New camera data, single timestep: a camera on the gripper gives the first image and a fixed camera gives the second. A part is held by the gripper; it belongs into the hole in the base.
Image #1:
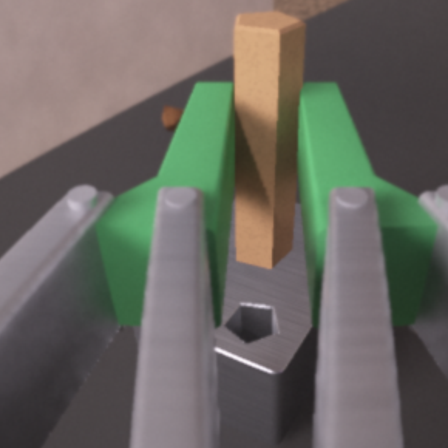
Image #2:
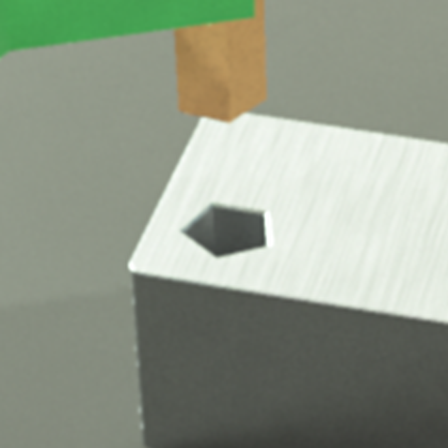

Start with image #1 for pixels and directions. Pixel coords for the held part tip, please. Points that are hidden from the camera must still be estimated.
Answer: (261, 251)

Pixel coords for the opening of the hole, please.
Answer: (252, 321)

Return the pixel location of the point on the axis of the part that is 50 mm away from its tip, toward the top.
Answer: (265, 76)

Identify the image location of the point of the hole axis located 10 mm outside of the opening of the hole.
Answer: (251, 298)

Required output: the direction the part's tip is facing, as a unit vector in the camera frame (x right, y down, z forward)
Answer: [-0.02, 0.87, 0.49]

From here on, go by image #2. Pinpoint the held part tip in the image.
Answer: (219, 100)

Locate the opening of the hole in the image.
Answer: (229, 229)

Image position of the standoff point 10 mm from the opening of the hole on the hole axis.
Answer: (228, 184)

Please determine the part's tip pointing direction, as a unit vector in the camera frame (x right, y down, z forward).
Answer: [-0.06, 0.70, 0.71]

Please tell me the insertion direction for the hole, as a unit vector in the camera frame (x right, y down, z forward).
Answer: [-0.06, 0.72, 0.70]

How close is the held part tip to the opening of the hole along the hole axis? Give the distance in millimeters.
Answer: 29.7 mm

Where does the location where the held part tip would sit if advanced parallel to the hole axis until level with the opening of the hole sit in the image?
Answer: (224, 240)

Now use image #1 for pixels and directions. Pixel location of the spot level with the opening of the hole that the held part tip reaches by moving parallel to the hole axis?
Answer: (262, 325)

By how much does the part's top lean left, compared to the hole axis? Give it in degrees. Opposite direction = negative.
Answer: -1

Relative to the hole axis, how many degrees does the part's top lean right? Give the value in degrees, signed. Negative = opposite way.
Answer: 1

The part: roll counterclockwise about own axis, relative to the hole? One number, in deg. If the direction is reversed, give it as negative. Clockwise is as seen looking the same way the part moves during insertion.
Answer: 27

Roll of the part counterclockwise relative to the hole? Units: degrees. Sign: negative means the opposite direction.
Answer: 27

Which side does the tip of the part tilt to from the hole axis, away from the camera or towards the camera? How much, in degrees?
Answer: Away, 1°

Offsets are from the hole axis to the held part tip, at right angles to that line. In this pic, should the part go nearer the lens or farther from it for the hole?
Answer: Farther
